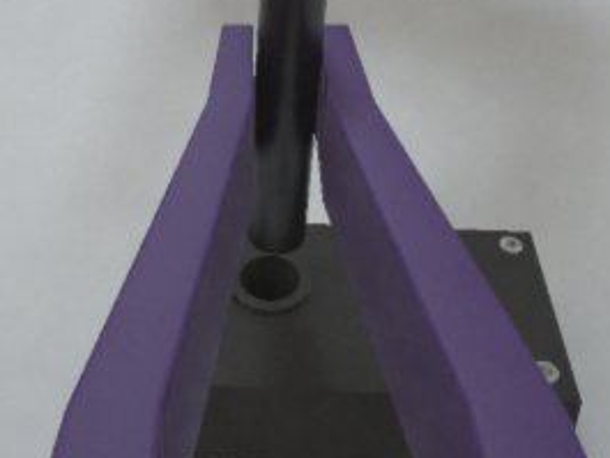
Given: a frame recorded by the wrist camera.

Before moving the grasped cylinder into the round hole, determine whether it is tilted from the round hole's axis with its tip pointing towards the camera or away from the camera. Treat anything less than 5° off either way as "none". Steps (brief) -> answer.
Tip at (275, 237)
50 mm back along its center line: (291, 25)
If it were straight, that would be at (280, 23)
The difference has a component of 1.4 px towards the camera
At about 2.93 px/mm, that's 1.4 / 2.93 = 0.5 mm
Its top leans asin(0.5 / 50) = 1° that way, so its tip points away from the camera
So: none

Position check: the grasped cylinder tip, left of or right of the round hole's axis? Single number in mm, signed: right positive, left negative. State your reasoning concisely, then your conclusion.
Tip at (275, 237), round hole at (269, 277)
Gap along the axis ≈ 12.6 mm
Pushed straight in, it lands at (275, 283)
Its miss has a component of 5.3 px right
Scale that way ≈ 4.81 px/mm
Offset = 5.3 / 4.81 = 1.1 mm
So: 1.1

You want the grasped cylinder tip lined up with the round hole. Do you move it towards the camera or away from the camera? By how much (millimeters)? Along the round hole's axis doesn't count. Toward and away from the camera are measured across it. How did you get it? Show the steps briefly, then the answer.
Tip at (275, 237), round hole at (269, 277)
Gap along the axis ≈ 12.6 mm
Pushed straight in, it lands at (275, 283)
Its miss has a component of 5.2 px towards the camera
Scale that way ≈ 3.65 px/mm
Offset = 5.2 / 3.65 = 1.4 mm
So: Away, 1.4 mm

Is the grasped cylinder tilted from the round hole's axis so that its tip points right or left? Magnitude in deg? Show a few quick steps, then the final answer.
Tip at (275, 237)
50 mm back along its center line: (291, 25)
If it were straight, that would be at (280, 23)
The difference has a component of 10.6 px right
At about 5.7 px/mm, that's 10.6 / 5.7 = 1.9 mm
Its top leans asin(1.9 / 50) = 2° that way, so its tip points left
So: Left, 2°

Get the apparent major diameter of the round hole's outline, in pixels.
60 px

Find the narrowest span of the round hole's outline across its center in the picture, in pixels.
46 px

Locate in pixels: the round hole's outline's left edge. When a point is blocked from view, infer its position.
(239, 276)

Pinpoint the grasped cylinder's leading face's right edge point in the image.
(299, 238)

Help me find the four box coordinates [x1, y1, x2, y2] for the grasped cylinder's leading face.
[252, 220, 299, 254]

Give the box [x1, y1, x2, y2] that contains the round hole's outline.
[239, 255, 299, 301]

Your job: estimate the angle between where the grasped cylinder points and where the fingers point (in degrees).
89°
